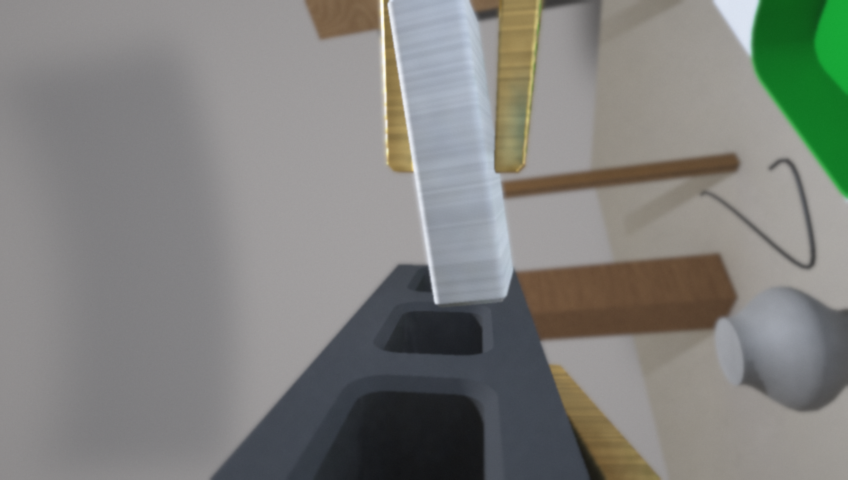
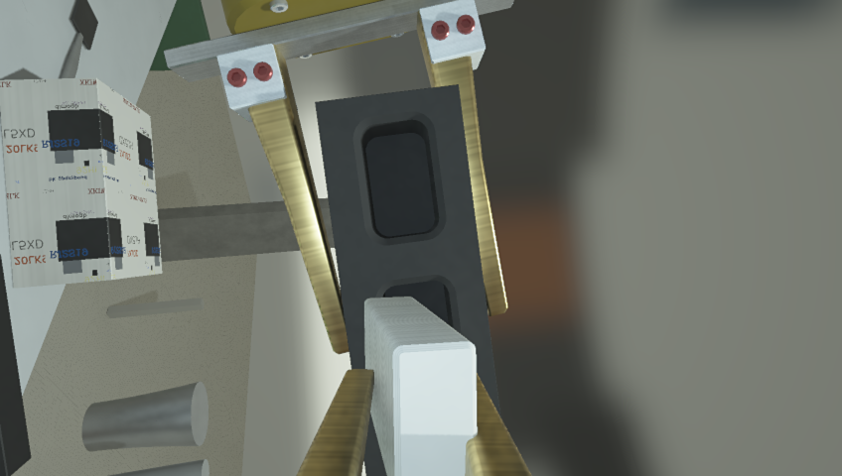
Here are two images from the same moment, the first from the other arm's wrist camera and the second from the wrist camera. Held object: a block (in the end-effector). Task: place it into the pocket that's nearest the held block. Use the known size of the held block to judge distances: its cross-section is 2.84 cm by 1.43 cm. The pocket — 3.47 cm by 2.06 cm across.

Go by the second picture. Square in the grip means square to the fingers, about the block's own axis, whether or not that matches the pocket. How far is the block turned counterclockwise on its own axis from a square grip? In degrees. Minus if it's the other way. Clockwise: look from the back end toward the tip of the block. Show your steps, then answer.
Across its tip, its midline runs from (368, 348) to (411, 345)
Square in the fingers, that would run from (368, 347) to (411, 346)
So it's rolled about 2° counterclockwise
Final answer: 2
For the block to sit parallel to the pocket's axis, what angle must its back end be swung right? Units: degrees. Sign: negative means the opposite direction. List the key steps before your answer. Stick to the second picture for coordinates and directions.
Tip at (389, 346)
50 mm back along its center line: (425, 408)
If it were straight, that would be at (382, 414)
The difference has a component of 43.2 px right
At about 5.42 px/mm, that's 43.2 / 5.42 = 8.0 mm
Its back end leans asin(8.0 / 50) = 9° that way, so its tip points left
Final answer: -9
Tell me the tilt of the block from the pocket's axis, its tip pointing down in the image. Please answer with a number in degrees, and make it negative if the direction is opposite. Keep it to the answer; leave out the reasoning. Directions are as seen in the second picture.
1
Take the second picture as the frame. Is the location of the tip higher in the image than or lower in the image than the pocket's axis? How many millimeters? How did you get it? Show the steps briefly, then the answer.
Tip at (389, 346), pocket at (421, 340)
Gap along the axis ≈ 8.8 mm
Pushed straight in, it lands at (390, 339)
Its miss has a component of 1.3 px up in the image
Scale that way ≈ 3.29 px/mm
Offset = 1.3 / 3.29 = 0.4 mm
Final answer: 0.4 mm higher
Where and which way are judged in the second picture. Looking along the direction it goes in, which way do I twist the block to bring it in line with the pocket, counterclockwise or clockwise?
Twist it 7° counterclockwise.
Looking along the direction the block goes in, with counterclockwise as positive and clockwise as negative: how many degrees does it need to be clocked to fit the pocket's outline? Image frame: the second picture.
7°
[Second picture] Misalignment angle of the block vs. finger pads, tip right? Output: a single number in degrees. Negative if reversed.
-9
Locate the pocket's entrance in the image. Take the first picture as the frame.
(437, 323)
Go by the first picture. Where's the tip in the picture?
(478, 288)
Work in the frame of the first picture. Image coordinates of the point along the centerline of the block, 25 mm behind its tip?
(461, 176)
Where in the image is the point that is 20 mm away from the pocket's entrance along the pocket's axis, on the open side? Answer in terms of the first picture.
(438, 237)
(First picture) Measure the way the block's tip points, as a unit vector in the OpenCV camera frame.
[0.15, 0.98, 0.11]
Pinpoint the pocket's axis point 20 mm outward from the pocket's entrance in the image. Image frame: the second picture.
(423, 358)
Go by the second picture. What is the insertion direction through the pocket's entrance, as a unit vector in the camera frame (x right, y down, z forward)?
[-0.03, -0.03, 1.00]
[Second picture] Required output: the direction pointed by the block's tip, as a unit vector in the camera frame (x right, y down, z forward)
[-0.19, -0.02, 0.98]
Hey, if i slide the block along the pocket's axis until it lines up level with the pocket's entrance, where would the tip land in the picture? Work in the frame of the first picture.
(477, 327)
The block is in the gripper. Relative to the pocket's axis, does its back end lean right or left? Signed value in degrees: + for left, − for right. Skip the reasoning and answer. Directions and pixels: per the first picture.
9
